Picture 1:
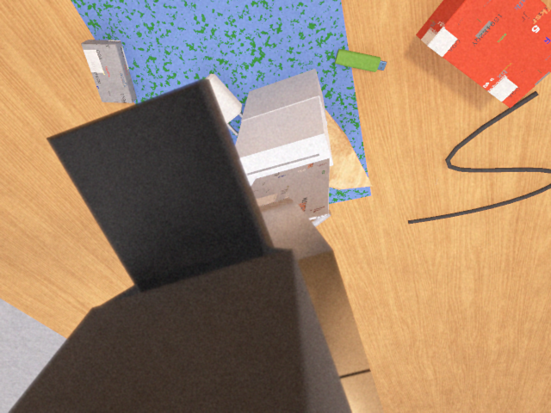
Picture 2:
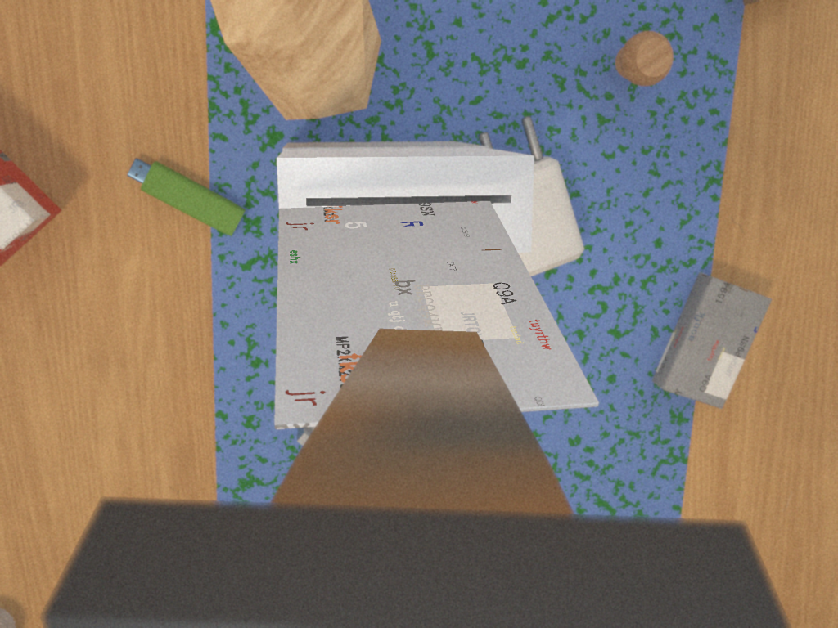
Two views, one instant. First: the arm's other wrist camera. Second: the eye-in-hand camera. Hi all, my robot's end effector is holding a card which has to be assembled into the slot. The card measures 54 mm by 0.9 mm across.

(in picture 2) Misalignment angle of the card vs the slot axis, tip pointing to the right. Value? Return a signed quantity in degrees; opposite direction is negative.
-1
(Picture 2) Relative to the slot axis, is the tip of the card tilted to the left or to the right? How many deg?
Left, 1°
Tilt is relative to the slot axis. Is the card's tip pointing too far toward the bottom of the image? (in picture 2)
No
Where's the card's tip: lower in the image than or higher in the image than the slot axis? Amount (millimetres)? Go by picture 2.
Lower, 0.4 mm
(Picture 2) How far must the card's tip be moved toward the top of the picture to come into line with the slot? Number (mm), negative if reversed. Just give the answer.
0.4
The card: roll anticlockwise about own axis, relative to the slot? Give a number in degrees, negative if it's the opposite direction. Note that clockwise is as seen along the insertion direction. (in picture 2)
1
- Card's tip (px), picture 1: (291, 169)
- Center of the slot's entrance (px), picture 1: (282, 164)
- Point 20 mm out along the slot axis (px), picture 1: (281, 181)
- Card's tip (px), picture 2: (386, 205)
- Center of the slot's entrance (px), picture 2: (410, 200)
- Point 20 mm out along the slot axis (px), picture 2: (420, 208)
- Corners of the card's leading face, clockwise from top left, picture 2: (284, 207), (484, 200), (484, 204), (284, 211)
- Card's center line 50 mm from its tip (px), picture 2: (412, 305)
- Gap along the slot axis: 9.1 mm
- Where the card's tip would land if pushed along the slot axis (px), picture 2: (383, 202)
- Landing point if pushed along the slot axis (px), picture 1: (291, 161)
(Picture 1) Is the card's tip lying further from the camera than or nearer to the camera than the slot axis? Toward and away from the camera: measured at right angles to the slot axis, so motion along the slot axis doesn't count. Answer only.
Nearer
